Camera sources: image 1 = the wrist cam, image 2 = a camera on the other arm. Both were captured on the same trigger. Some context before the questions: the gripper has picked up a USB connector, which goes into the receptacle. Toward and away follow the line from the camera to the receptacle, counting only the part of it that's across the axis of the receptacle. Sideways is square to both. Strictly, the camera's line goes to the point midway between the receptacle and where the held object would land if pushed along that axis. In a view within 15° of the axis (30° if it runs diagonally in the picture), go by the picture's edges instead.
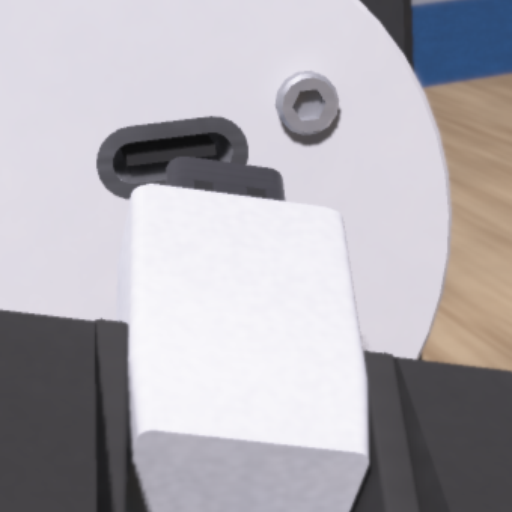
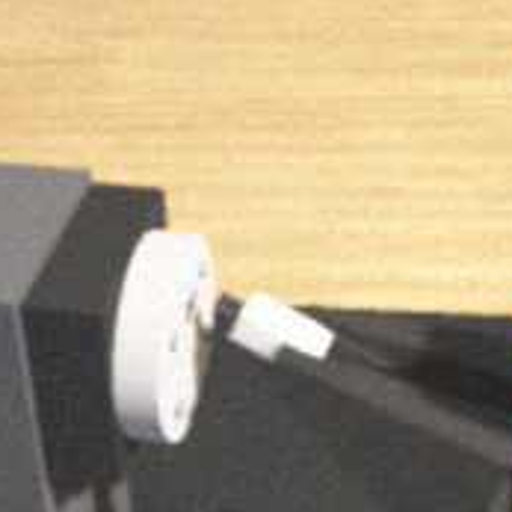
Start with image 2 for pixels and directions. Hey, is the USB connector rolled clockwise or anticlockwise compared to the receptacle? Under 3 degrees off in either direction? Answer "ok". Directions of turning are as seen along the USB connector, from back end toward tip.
clockwise

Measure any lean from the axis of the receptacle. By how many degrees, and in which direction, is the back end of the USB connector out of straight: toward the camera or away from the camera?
8.1°, away from the camera

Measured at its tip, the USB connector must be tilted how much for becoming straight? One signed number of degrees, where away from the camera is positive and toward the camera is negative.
+8.1°

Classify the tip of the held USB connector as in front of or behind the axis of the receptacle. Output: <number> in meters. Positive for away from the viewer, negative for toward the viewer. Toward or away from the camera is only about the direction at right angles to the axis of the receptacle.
0.0024

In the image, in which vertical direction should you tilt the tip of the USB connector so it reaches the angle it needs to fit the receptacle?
Down

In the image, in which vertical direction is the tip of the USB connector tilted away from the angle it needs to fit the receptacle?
Up
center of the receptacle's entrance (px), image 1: [172, 158]
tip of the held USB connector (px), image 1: [224, 174]
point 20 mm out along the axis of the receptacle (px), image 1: [214, 234]
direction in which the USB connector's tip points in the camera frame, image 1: [-0.01, -0.71, 0.70]
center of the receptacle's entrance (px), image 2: [190, 304]
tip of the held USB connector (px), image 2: [217, 299]
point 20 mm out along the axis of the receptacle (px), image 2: [272, 312]
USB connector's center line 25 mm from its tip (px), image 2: [308, 349]
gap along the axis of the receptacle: 0.0058 m
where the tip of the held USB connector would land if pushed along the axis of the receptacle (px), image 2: [193, 297]
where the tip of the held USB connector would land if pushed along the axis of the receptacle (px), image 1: [212, 155]

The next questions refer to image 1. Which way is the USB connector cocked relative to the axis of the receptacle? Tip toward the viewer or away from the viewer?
toward

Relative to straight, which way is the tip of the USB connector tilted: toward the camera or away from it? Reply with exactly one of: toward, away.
toward
